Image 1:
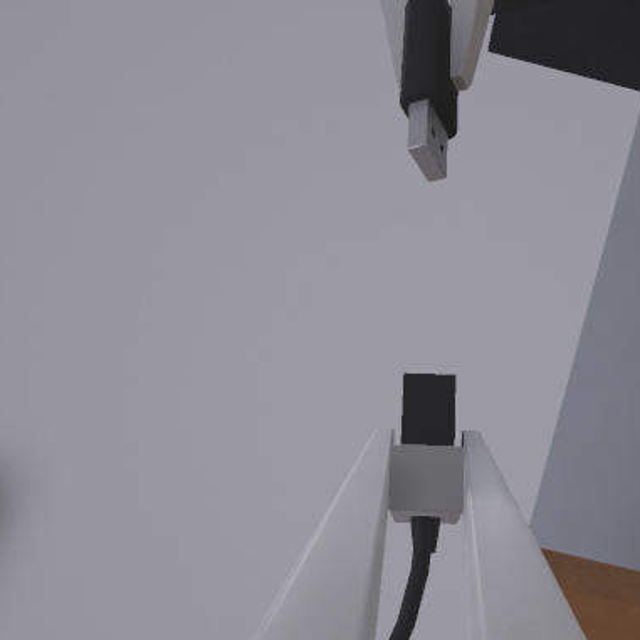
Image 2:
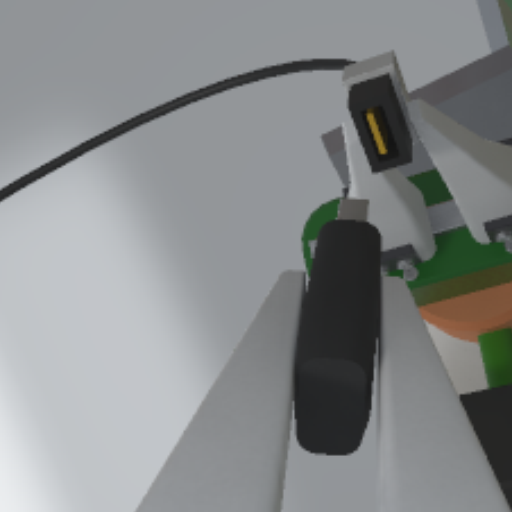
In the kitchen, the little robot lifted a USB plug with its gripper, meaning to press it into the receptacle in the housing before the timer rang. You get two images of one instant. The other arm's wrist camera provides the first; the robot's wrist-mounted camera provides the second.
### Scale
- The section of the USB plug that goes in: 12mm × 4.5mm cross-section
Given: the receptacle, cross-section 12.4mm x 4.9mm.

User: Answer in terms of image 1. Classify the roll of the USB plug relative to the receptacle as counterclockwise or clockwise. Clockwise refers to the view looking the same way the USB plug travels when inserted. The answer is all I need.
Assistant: clockwise

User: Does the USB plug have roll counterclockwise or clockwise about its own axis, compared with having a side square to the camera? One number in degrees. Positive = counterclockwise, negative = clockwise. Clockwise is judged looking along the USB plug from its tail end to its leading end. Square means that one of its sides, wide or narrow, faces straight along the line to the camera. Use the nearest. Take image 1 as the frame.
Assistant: -23.9

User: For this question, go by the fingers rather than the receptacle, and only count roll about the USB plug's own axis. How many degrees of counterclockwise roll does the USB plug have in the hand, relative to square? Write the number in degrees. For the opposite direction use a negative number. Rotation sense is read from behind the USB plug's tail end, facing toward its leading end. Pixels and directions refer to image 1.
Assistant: -0.1

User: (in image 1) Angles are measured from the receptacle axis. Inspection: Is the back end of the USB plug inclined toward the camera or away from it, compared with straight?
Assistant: The back end is inclined 2.2° away from the camera.

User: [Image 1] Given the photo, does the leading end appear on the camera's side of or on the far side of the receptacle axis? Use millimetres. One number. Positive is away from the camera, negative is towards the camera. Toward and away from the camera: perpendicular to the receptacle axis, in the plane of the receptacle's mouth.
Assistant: 5.3

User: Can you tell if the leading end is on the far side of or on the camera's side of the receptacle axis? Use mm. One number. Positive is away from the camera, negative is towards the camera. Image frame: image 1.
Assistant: 5.3
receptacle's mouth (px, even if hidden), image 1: (429, 388)
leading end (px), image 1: (427, 164)
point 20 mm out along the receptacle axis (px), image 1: (432, 290)
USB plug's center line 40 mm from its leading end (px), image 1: (432, 23)
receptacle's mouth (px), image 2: (380, 134)
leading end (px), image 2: (352, 232)
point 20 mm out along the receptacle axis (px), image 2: (378, 173)
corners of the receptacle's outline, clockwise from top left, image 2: (359, 111), (382, 104), (400, 156), (378, 163)
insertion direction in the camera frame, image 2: [0.05, -0.47, 0.88]
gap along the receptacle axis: 52.4 mm
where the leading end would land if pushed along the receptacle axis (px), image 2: (363, 114)
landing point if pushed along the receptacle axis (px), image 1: (419, 395)
